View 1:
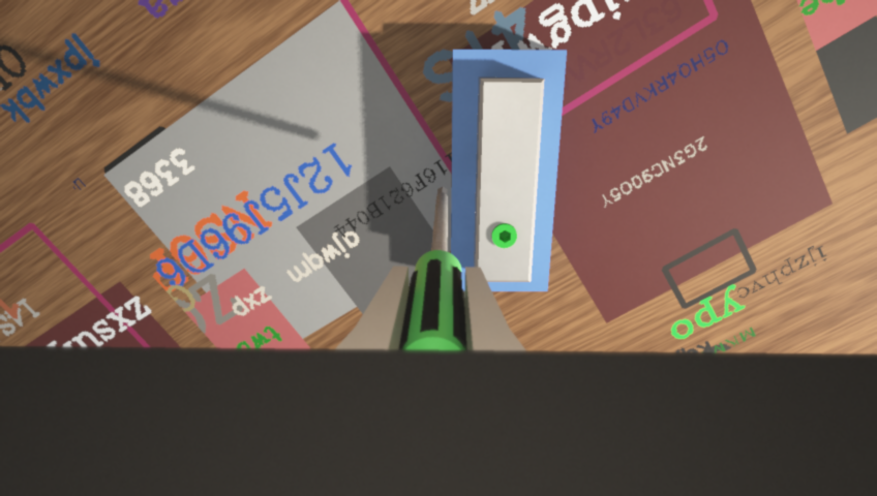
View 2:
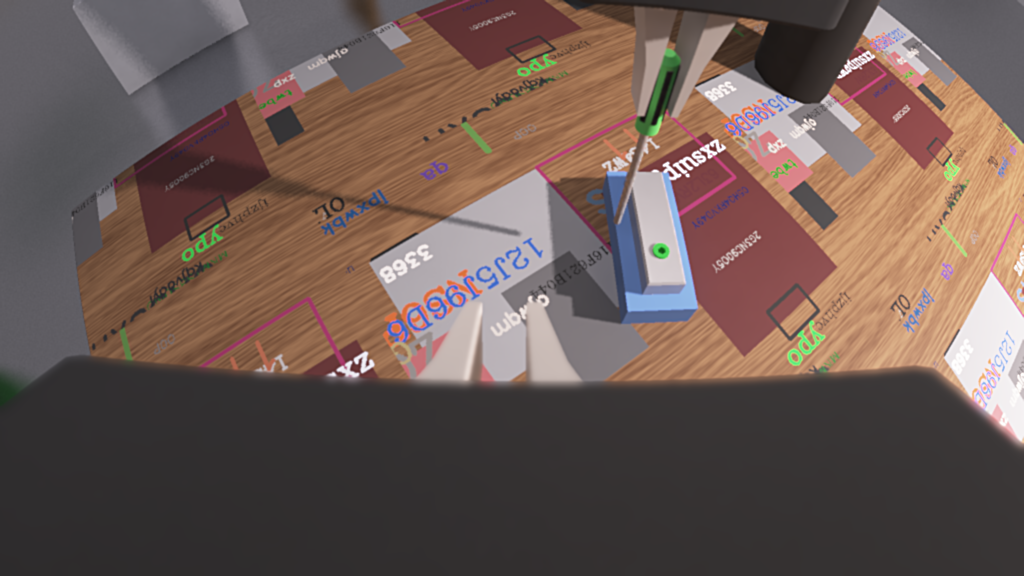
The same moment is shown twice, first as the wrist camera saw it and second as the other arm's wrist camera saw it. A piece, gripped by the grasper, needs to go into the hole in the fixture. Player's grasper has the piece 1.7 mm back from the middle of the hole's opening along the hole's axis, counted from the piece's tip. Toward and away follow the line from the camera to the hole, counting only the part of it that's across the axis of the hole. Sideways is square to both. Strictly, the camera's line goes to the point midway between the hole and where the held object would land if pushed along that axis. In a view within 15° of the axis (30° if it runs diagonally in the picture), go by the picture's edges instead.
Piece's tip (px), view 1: [442, 191]
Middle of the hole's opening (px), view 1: [504, 236]
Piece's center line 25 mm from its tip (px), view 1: [441, 209]
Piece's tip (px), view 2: [616, 221]
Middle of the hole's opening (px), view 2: [661, 250]
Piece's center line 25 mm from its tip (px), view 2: [624, 196]
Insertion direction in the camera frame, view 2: [0.00, 0.43, 0.90]
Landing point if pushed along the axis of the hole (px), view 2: [616, 223]
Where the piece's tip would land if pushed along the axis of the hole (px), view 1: [442, 190]
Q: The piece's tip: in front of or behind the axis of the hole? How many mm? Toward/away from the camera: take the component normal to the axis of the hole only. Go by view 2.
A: 4.6 mm behind
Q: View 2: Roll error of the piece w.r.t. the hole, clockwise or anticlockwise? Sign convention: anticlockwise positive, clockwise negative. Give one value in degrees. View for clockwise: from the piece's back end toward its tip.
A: 0
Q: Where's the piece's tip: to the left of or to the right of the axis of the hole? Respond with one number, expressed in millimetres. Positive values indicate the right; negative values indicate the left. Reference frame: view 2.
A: -29.7
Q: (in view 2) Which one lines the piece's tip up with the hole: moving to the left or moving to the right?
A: Right
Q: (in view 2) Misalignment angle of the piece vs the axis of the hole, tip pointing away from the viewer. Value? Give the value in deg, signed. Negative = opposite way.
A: 0
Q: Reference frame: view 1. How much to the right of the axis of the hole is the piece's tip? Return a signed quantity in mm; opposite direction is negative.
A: -20.7
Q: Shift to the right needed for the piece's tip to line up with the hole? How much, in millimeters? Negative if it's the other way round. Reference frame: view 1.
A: 20.7
